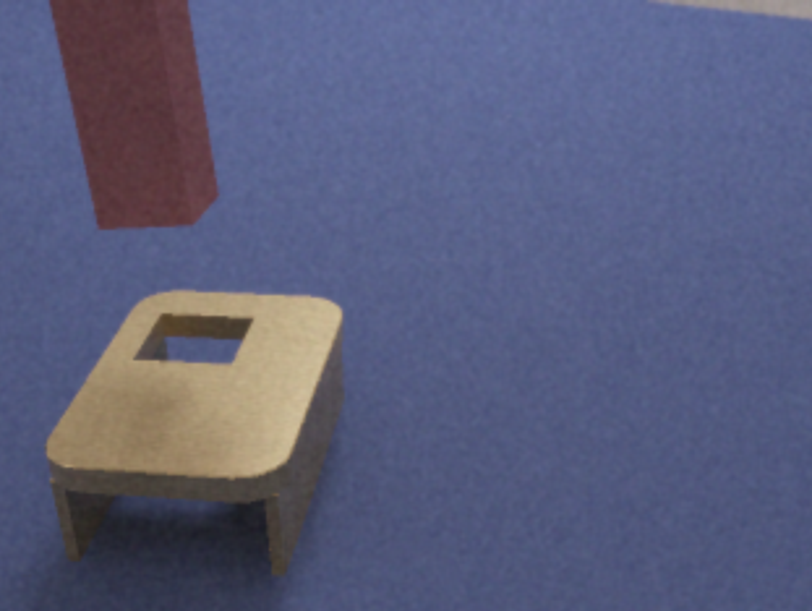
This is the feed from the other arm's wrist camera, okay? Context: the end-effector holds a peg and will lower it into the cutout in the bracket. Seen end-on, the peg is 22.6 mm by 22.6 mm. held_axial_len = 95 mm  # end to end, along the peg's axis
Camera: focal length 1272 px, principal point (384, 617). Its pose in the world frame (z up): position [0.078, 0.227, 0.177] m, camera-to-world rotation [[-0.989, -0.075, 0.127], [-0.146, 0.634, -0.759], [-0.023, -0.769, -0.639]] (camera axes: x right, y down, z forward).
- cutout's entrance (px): (195, 338)
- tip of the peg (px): (160, 212)
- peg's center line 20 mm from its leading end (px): (143, 123)
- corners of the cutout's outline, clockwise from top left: (161, 313), (254, 317), (231, 364), (132, 359)
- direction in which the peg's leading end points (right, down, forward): [0.09, 0.82, 0.56]
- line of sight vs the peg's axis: 75°
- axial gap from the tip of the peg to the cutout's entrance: 31.9 mm
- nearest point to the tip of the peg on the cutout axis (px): (179, 213)
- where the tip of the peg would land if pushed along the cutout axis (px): (177, 336)

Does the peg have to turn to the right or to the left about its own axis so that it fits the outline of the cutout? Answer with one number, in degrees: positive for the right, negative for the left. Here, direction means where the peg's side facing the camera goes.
0

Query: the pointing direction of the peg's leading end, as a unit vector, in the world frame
[-0.08, 0.09, -0.99]

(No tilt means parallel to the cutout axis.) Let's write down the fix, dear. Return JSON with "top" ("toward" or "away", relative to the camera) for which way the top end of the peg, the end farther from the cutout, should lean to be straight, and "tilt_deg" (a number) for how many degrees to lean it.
{"top": "toward", "tilt_deg": 6}

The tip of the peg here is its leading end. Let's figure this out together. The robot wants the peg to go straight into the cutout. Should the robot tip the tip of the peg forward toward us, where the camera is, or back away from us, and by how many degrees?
Back away from us, 6 degrees.

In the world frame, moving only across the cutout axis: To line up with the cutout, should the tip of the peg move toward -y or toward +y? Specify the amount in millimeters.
0.4 mm +y

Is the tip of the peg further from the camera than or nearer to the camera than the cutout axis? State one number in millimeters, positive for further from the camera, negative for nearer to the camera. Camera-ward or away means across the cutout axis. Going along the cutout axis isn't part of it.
1.9

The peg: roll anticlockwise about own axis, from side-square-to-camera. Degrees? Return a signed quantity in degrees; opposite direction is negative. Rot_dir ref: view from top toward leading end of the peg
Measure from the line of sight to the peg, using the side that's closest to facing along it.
-20

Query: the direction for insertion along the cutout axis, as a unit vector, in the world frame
[0.00, 0.00, -1.00]
